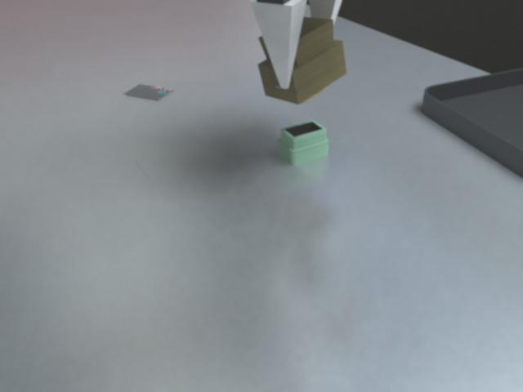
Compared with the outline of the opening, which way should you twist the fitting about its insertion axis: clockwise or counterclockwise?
Twist it clockwise.
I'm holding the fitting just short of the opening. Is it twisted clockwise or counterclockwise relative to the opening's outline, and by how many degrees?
Counterclockwise, 14 degrees.
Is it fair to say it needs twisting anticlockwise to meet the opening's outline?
No
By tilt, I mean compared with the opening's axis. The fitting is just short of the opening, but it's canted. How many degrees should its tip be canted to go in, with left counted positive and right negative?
+11°
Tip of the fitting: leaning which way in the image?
Right
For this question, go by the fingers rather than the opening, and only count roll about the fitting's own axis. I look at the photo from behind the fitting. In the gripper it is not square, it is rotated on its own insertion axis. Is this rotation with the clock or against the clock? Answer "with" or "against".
with
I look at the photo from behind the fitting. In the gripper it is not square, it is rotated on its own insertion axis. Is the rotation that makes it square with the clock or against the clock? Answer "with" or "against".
against
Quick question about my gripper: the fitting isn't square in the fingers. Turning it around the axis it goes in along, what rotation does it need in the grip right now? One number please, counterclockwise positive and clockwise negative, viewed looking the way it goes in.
22°
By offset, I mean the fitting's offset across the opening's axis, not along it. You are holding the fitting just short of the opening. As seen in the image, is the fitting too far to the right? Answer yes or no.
Yes
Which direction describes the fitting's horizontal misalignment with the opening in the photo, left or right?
Right
